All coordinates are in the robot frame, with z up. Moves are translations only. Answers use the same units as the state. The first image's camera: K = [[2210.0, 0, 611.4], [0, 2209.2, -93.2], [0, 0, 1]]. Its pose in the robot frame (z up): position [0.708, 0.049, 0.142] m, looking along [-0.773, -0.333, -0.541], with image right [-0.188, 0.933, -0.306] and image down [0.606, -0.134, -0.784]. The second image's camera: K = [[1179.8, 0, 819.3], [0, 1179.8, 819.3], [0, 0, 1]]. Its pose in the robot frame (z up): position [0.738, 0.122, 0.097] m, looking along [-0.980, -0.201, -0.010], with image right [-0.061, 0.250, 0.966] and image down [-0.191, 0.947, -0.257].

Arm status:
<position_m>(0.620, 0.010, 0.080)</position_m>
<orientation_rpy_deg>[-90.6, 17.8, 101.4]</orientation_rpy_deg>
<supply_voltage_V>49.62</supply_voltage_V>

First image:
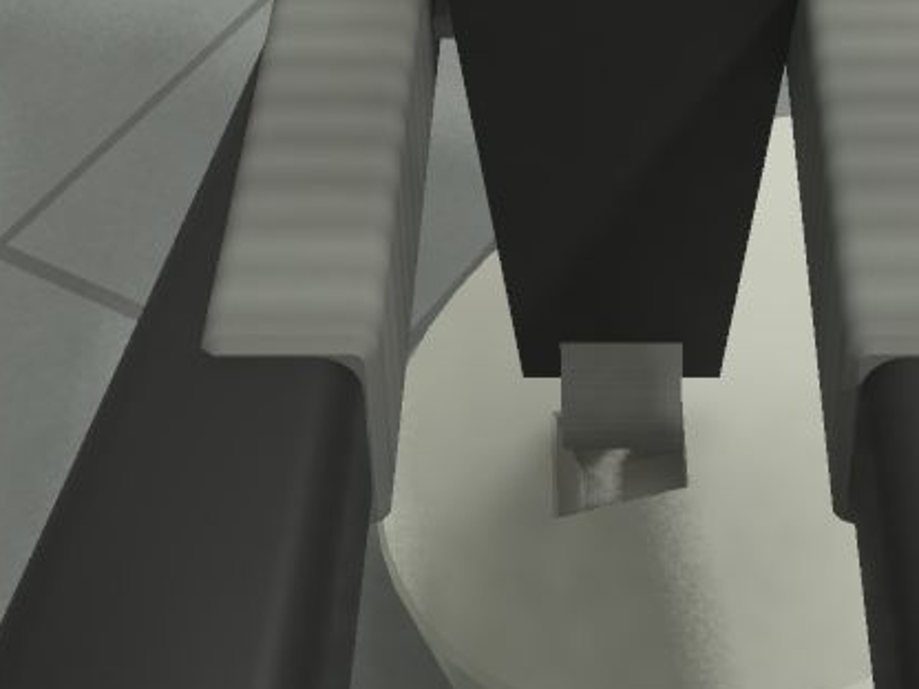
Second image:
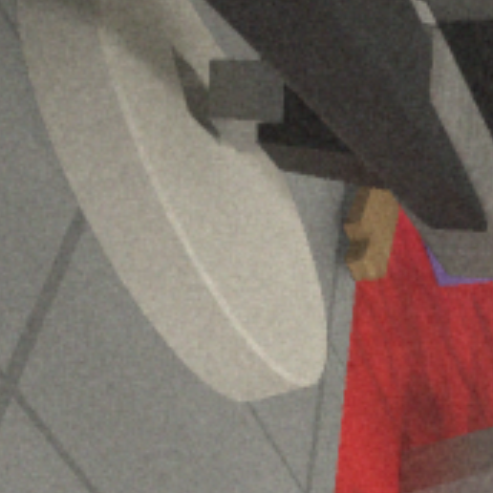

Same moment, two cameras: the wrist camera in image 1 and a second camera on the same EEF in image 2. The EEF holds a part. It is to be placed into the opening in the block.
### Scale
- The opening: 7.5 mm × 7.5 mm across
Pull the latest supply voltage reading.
49.62 V

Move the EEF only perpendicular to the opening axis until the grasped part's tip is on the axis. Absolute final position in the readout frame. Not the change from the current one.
(0.621, 0.009, 0.080)
